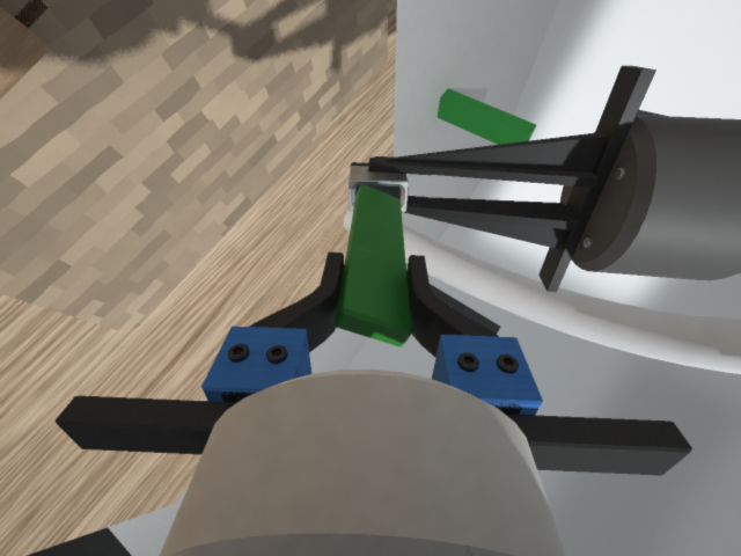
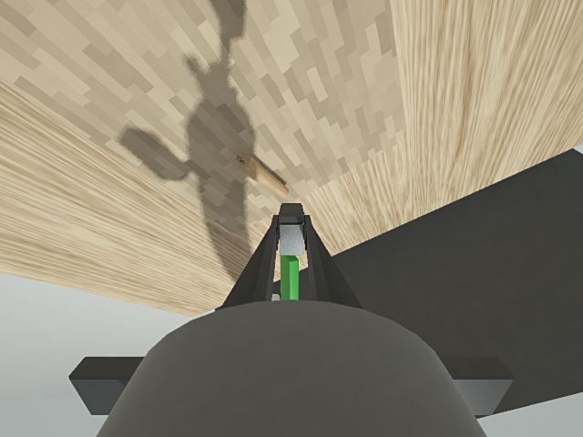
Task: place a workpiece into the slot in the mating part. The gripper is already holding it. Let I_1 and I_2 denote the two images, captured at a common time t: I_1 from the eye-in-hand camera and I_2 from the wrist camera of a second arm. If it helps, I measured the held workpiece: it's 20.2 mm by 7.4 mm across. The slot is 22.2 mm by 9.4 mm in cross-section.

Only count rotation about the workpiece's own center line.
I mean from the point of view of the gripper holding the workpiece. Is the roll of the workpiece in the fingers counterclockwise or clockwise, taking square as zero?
clockwise
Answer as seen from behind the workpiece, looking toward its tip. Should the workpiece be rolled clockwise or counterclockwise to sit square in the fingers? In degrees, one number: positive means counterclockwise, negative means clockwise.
21
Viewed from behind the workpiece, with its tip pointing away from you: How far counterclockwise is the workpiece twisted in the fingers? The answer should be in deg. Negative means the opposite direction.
-21
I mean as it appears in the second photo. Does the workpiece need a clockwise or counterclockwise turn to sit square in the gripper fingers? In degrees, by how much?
clockwise, 21 degrees
